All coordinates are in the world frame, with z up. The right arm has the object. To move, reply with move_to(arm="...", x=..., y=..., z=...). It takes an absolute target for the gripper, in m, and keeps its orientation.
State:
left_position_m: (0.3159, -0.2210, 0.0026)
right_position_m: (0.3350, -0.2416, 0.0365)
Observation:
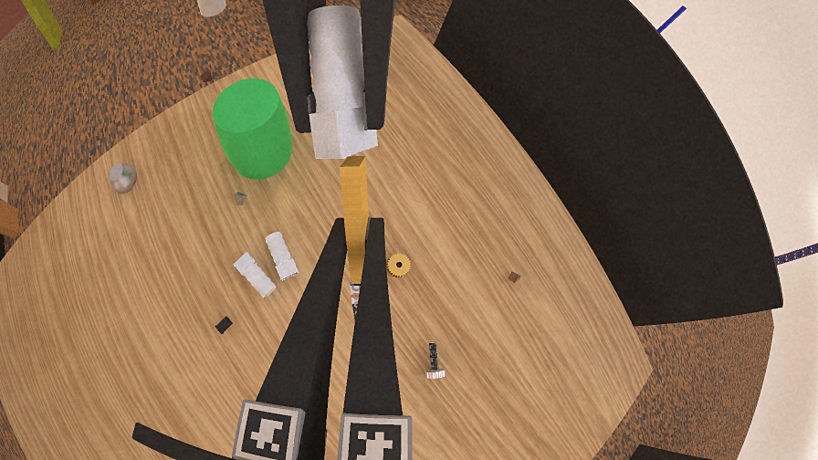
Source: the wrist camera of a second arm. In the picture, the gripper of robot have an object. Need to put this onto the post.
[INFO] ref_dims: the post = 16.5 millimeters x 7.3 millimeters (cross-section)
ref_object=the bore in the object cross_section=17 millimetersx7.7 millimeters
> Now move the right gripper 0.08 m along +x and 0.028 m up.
move_to(arm="right", x=0.4150, y=-0.2416, z=0.0645)
